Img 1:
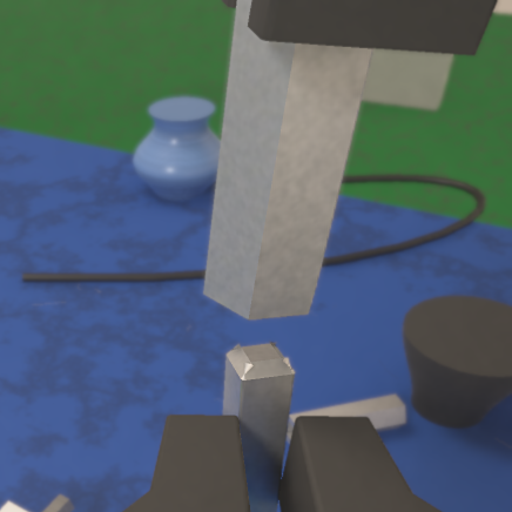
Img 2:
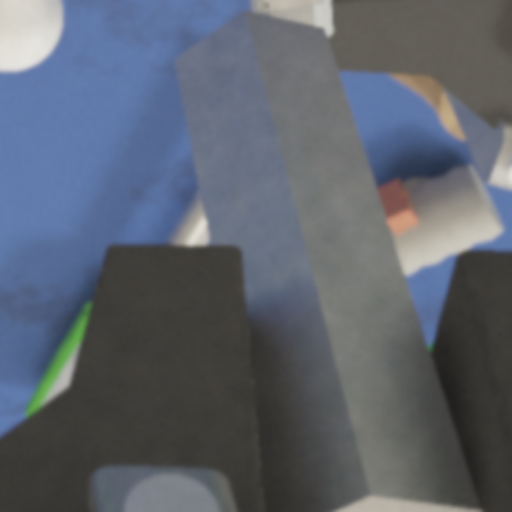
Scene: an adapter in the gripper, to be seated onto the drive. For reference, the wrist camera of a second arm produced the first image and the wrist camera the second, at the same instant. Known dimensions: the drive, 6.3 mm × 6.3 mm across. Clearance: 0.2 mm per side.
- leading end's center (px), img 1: (260, 290)
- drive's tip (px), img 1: (260, 352)
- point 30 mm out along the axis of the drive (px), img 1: (287, 62)
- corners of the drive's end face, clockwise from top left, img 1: (232, 344), (274, 338), (290, 360), (246, 366)
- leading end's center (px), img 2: (252, 73)
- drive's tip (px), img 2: (293, 24)
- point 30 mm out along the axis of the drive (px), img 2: (324, 317)
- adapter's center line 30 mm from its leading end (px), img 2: (329, 374)
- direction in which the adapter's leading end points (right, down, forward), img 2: [-0.03, -0.73, 0.68]
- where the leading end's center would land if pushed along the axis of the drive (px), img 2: (249, 23)
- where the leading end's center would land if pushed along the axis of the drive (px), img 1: (256, 337)
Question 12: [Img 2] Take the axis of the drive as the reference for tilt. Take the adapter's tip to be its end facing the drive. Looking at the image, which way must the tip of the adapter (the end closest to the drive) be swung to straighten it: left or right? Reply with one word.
right
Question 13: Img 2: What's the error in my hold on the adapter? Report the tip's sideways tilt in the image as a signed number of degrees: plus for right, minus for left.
-7°
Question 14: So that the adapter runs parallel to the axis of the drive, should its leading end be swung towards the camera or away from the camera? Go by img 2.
towards
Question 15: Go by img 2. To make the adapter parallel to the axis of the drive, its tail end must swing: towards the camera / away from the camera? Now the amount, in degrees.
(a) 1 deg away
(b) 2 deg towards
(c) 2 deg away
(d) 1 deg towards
c
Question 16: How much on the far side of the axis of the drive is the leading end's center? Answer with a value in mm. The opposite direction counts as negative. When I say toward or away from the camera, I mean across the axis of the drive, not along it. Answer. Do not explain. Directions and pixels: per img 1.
4
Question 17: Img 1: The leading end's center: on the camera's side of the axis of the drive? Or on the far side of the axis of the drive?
far side
